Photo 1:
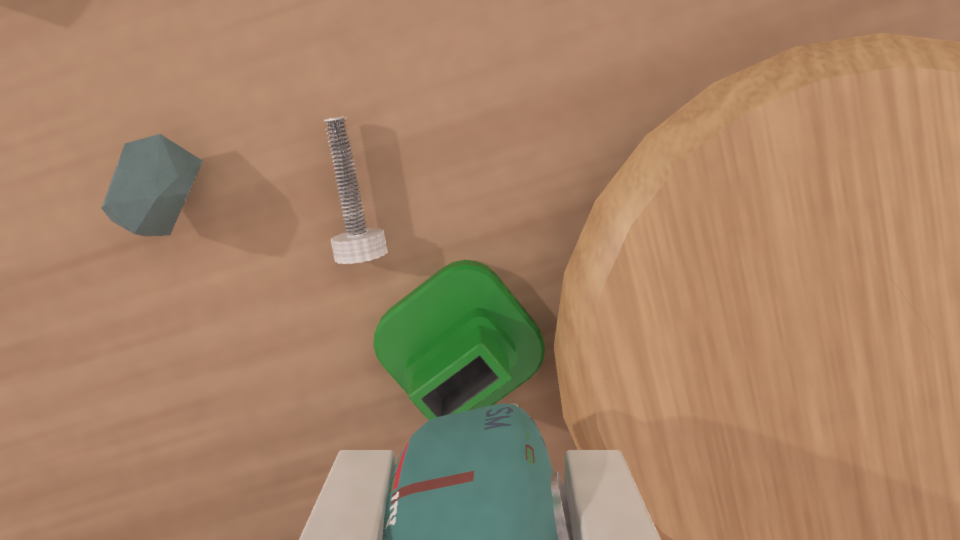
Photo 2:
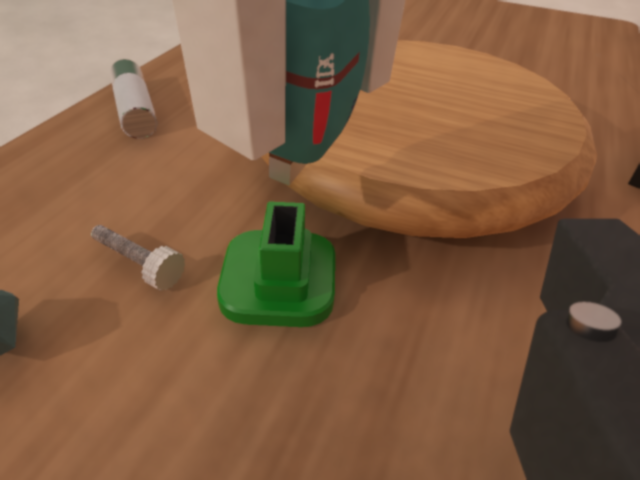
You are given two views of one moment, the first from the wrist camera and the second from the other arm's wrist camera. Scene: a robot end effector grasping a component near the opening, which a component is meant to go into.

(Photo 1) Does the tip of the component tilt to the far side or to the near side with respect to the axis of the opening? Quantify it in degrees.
Near side, 6°
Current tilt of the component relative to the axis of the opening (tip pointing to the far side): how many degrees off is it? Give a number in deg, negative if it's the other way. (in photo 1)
-6
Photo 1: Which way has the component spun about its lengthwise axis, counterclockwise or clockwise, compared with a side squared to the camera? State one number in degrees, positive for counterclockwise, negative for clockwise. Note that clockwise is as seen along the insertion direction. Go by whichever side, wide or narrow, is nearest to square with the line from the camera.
17
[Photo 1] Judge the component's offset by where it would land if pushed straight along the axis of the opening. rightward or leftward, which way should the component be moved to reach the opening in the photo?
leftward
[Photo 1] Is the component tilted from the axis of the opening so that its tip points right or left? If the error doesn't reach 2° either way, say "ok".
Right
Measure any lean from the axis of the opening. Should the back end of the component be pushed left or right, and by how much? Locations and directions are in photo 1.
Right, 3°
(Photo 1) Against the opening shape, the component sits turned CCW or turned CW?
CW
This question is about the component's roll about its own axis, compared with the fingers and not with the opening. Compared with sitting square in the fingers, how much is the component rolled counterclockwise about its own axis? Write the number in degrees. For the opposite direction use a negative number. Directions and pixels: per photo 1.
15
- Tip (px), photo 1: (482, 422)
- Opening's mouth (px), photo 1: (459, 388)
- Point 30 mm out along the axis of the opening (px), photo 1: (458, 462)
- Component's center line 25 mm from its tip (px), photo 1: (479, 511)
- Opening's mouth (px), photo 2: (283, 224)
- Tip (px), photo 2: (293, 165)
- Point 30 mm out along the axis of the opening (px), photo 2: (281, 123)
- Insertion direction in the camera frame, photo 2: [-0.04, 0.74, 0.67]
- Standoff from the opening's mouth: 16 mm
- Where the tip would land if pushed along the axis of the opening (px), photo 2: (293, 215)
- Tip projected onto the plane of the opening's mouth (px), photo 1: (480, 386)
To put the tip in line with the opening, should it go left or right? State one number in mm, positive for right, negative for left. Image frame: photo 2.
-3
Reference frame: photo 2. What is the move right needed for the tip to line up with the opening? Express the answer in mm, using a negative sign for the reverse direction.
-3
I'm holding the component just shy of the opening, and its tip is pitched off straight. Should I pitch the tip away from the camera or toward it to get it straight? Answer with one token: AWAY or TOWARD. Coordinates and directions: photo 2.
TOWARD
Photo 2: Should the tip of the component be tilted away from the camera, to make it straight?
No
